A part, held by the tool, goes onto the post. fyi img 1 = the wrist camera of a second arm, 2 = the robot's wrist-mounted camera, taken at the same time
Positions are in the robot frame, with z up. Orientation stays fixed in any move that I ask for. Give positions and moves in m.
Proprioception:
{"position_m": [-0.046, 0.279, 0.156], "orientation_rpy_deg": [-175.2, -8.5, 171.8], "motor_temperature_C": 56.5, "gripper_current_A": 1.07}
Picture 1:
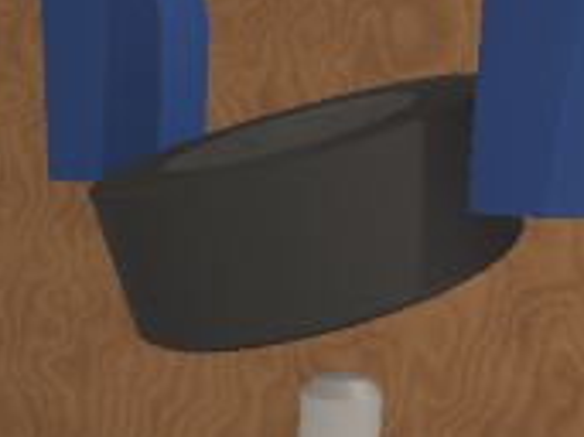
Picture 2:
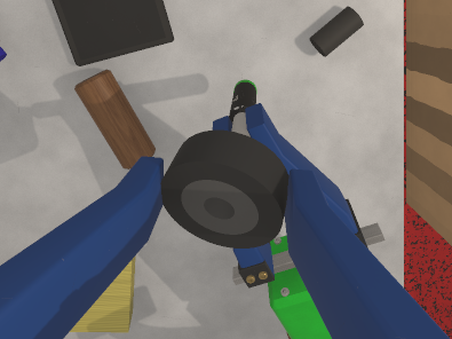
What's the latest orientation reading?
[-175.2, -8.5, 171.8]
